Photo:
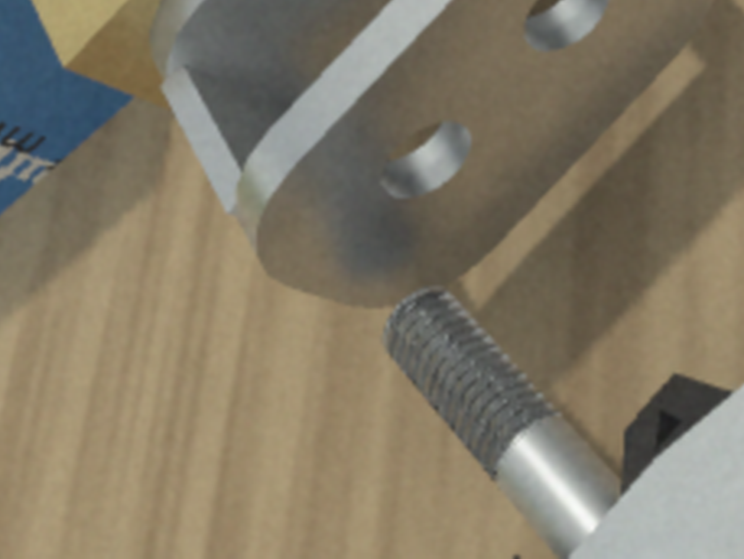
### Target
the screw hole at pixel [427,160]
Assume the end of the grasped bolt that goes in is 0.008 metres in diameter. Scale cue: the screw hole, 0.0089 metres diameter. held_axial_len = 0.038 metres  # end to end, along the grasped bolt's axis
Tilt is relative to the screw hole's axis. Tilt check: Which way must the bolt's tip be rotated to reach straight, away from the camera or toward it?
The tip must be rotated 3° toward the camera.

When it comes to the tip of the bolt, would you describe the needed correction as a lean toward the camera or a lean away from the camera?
Toward

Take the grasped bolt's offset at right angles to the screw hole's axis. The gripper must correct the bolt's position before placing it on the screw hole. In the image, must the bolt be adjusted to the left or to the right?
To the right

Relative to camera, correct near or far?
Near

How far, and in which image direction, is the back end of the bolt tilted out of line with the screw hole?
8° to the right

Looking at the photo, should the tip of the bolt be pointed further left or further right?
It should be pointed further right.
